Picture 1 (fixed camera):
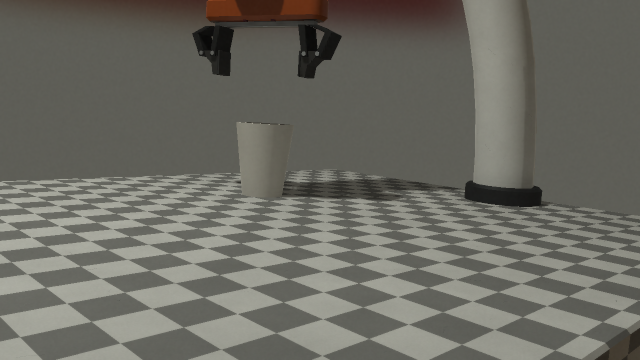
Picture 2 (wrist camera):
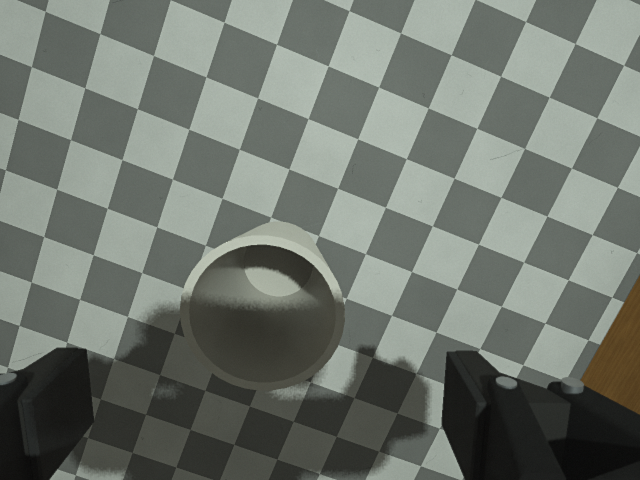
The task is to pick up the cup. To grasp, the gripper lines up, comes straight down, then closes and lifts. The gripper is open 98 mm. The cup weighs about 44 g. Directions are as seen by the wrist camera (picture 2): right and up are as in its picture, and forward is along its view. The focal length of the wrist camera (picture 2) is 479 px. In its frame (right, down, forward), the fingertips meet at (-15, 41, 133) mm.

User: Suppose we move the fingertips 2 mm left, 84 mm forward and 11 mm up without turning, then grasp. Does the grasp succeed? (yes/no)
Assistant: yes

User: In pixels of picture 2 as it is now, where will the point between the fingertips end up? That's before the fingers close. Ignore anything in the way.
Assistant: (284, 305)

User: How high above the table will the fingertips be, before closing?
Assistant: 45 mm

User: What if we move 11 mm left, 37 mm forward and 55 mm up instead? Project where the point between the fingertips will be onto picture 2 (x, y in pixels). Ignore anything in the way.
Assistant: (249, 199)

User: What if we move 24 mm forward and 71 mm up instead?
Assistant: (275, 148)

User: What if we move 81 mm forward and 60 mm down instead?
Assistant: (287, 465)

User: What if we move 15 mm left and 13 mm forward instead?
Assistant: (223, 373)

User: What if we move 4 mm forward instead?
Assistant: (269, 382)

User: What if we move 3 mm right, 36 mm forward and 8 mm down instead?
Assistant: (288, 377)

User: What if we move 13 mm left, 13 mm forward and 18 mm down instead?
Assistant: (231, 430)
